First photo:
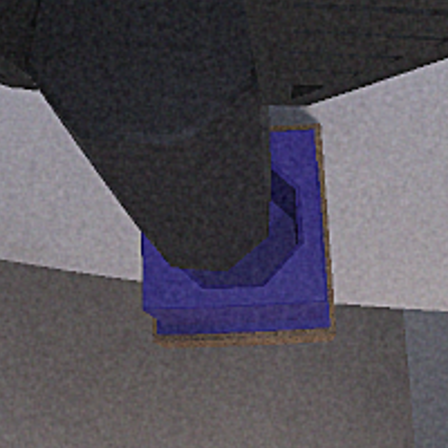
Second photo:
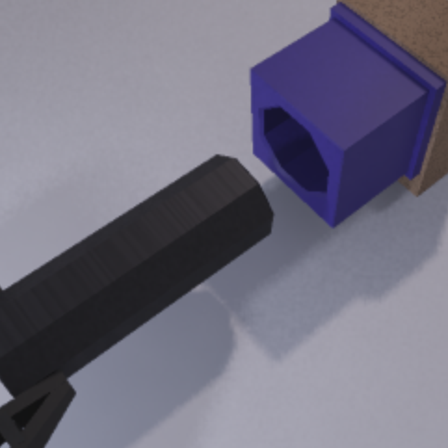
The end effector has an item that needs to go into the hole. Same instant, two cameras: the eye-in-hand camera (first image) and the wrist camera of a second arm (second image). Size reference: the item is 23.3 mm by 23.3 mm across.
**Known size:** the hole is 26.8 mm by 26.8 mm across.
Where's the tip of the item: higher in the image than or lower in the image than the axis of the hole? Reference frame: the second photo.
lower
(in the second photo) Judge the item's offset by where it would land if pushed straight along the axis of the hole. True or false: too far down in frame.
True
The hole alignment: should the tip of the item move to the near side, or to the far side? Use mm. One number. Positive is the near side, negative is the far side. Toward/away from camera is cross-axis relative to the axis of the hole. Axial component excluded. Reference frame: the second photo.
-3.5
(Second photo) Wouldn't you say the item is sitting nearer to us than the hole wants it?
Yes
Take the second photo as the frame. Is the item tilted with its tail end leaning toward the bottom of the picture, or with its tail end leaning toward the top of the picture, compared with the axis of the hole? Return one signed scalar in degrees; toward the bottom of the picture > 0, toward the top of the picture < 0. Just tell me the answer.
-1
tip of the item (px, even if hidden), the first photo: [204, 206]
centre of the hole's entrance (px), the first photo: [230, 217]
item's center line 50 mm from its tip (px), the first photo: [171, 110]
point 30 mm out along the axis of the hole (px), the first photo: [218, 177]
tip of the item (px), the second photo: [246, 192]
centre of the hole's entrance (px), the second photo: [292, 152]
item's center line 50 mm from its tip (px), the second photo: [81, 303]
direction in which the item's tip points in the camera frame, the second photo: [0.76, -0.54, 0.37]
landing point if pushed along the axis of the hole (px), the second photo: [300, 154]
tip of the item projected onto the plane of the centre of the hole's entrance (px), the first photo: [214, 229]
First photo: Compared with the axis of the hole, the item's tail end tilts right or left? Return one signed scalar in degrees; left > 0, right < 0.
-1
